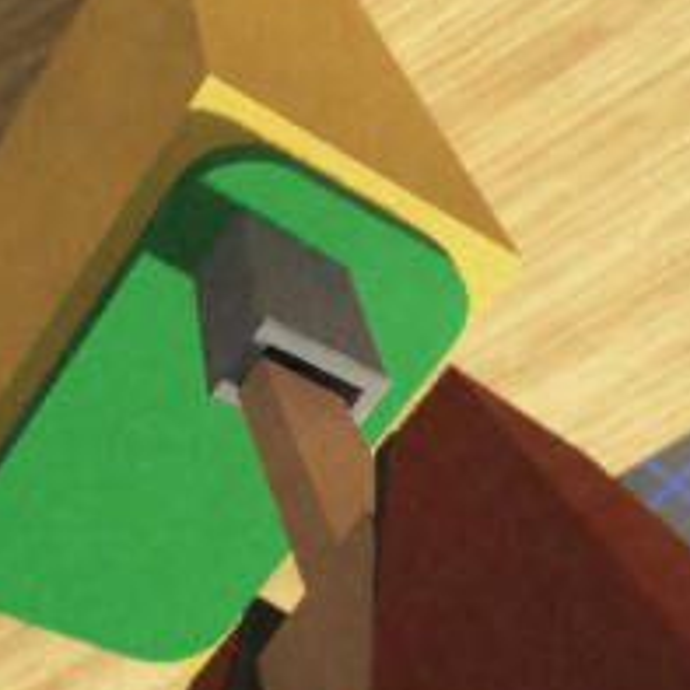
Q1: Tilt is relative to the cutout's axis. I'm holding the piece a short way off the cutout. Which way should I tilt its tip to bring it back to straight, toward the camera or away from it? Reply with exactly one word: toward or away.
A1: toward
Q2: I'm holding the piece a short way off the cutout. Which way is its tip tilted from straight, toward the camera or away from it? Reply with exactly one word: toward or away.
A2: away
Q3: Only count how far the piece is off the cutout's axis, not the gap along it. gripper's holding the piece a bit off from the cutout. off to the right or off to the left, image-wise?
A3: to the left
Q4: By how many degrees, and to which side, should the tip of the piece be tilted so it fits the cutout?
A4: 5.1° to the right
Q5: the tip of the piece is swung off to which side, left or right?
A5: left
